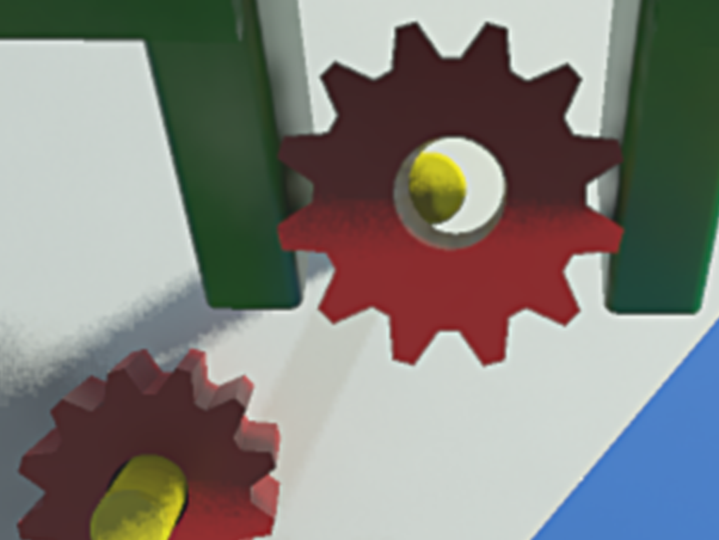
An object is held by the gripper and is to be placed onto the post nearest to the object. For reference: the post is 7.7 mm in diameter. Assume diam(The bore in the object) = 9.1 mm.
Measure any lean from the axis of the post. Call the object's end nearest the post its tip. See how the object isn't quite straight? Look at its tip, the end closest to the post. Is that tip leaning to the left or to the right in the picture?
Right
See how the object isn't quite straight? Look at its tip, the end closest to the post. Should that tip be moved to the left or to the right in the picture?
Left
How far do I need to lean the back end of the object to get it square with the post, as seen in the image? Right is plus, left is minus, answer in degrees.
7°
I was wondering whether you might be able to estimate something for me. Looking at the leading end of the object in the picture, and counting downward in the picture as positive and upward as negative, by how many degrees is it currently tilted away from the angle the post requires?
-2°
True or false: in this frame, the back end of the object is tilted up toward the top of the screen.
False
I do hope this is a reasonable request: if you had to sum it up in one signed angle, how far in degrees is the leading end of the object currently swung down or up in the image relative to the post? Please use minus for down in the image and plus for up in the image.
+2°
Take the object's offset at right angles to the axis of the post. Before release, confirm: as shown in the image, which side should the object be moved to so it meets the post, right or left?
Left
